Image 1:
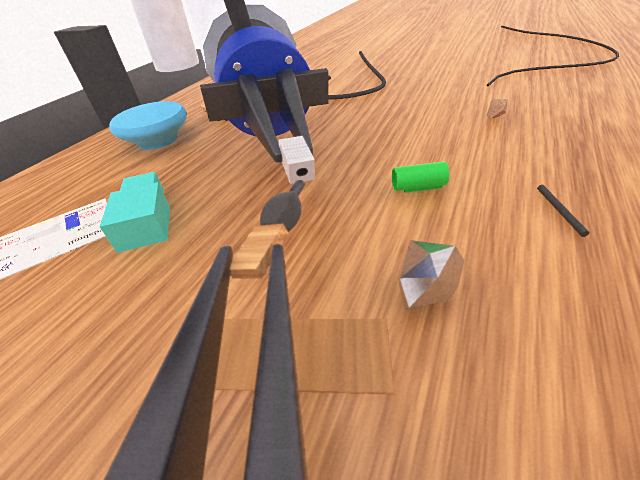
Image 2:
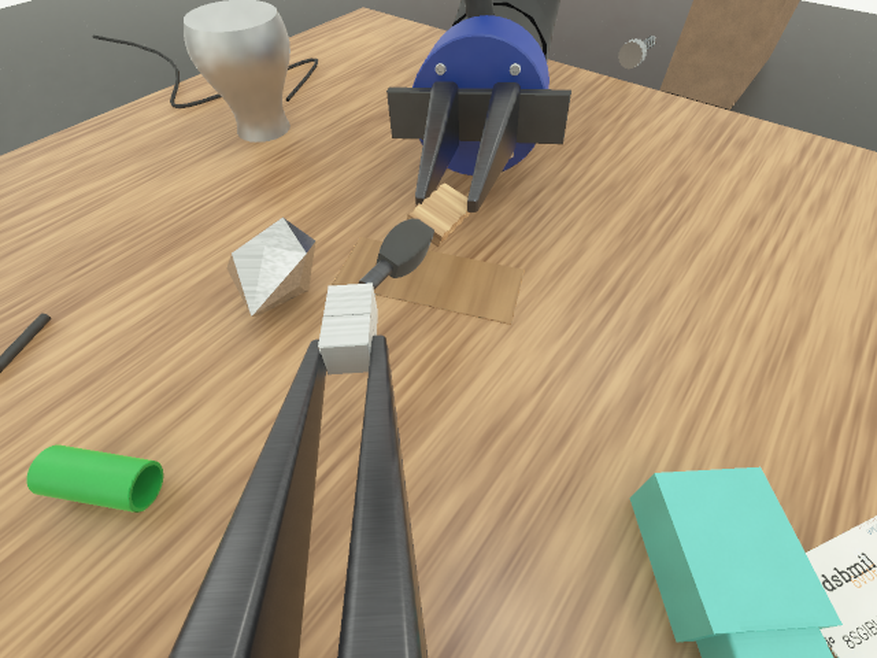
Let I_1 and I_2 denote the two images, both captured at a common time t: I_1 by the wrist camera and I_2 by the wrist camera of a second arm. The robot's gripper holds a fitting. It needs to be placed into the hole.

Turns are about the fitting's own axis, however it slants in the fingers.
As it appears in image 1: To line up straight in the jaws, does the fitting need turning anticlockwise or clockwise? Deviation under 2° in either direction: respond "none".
clockwise

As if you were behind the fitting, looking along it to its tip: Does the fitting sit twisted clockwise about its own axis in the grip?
no

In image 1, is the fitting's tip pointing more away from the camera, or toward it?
away

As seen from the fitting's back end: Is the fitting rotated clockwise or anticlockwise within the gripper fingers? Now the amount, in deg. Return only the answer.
anticlockwise, 21°
